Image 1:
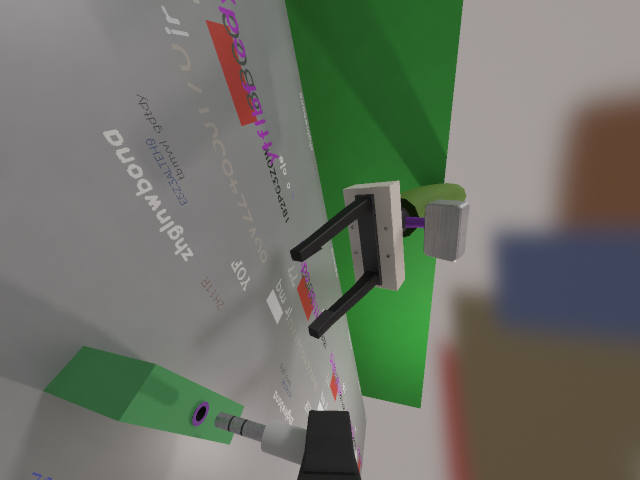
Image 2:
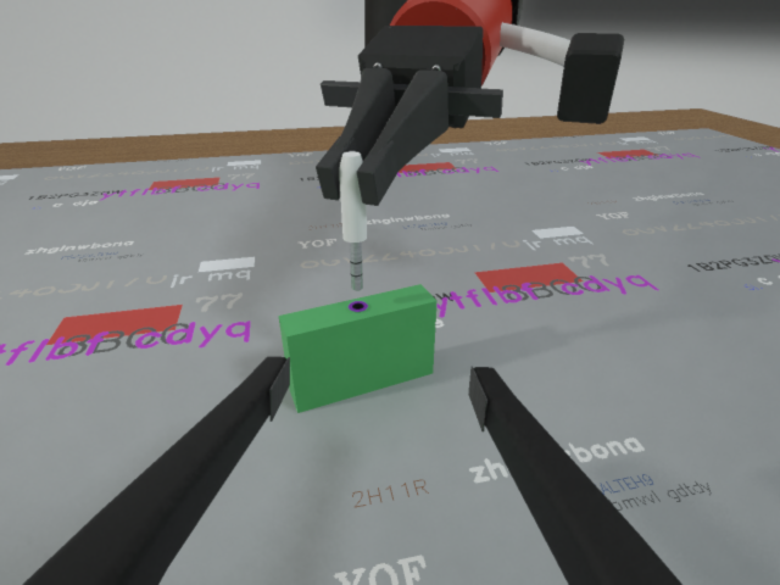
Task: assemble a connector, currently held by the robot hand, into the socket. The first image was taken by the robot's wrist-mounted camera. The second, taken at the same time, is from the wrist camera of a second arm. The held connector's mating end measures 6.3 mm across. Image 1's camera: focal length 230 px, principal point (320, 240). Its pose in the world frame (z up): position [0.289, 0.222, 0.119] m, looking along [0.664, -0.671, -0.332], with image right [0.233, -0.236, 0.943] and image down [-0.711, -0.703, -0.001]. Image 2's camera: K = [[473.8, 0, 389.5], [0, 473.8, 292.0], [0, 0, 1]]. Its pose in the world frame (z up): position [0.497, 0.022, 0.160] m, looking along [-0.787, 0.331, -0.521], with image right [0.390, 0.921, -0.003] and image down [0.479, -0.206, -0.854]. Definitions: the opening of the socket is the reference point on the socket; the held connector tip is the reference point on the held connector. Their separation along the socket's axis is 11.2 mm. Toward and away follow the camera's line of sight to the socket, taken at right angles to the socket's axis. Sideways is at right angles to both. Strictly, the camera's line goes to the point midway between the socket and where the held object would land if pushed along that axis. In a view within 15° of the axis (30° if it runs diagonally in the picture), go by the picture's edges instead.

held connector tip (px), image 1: (217, 419)
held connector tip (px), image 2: (357, 288)
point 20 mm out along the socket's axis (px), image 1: (231, 423)
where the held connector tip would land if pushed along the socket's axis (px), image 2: (358, 306)
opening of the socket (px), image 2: (358, 306)
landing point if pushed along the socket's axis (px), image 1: (201, 413)
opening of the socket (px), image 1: (201, 413)
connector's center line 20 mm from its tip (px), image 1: (250, 429)
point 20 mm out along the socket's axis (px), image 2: (356, 274)
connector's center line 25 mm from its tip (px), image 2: (355, 246)
